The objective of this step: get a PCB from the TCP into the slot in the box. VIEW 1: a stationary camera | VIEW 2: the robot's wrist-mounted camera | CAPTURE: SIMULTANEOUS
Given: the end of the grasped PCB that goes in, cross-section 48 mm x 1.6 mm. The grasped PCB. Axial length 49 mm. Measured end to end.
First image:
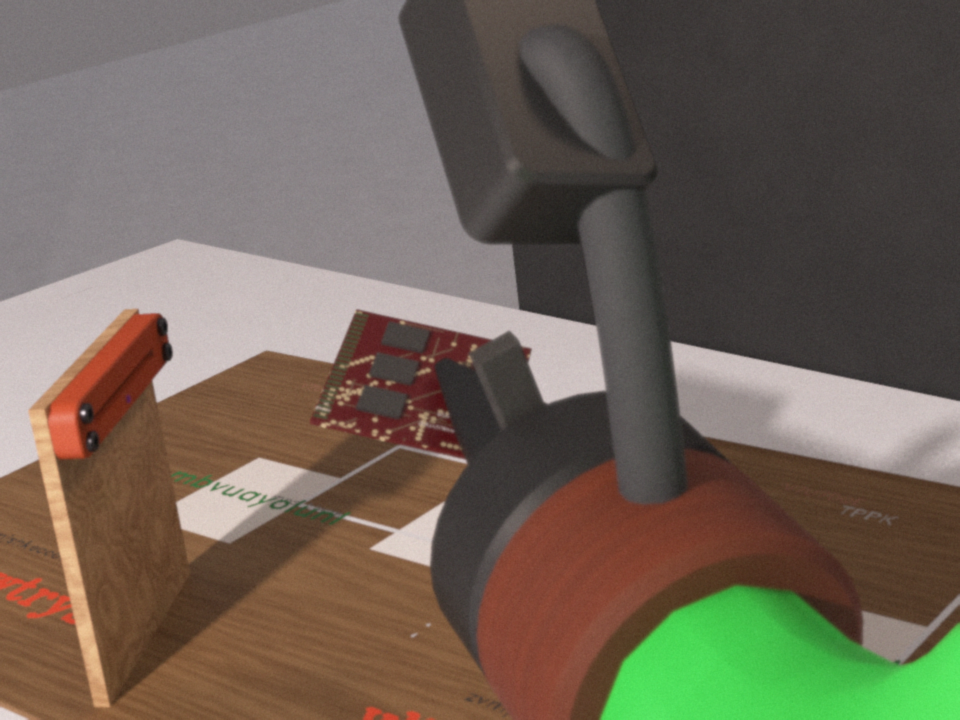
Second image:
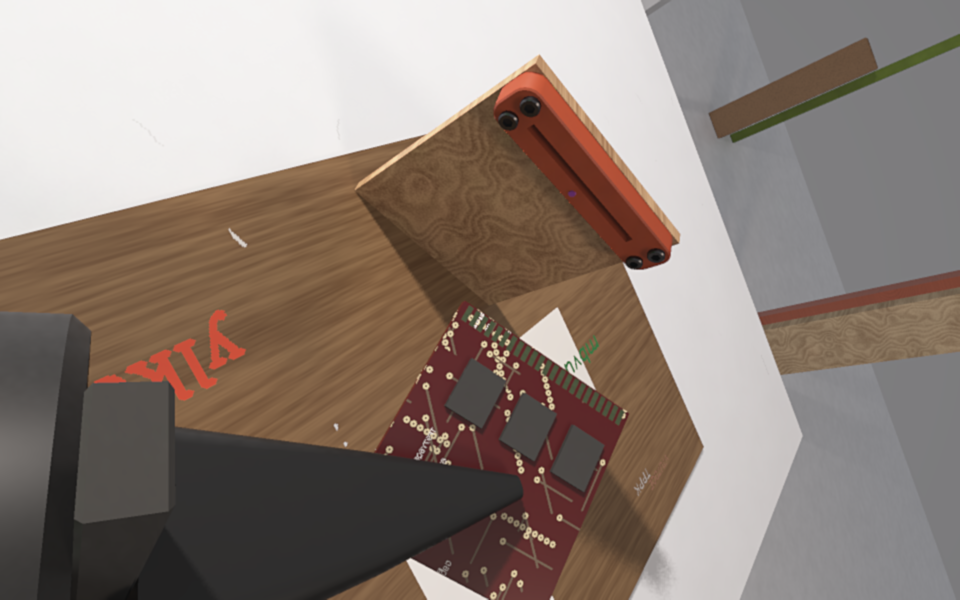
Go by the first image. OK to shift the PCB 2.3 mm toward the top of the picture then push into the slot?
Not yet. That move goes the wrong way. Tilt the PCB's tail end 16° toward the top of the picture and 6° toward the viewer, pivoting on its leading end. Roll it 16° clockwise, as seen from its tail end. Shift the PCB 2.3 mm toward the bottom of the picture. Then guide it straight in.
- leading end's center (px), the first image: [333, 364]
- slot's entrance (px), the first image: [124, 384]
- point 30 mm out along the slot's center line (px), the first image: [232, 378]
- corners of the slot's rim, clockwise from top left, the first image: [152, 347], [153, 356], [94, 426], [92, 416]
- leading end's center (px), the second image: [549, 359]
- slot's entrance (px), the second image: [583, 187]
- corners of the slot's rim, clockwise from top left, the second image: [526, 128], [533, 124], [632, 239], [625, 242]
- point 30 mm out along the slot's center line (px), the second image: [563, 267]
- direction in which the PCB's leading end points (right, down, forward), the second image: [0.47, -0.82, 0.33]
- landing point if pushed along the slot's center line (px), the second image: [591, 186]
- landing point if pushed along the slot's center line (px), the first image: [124, 376]
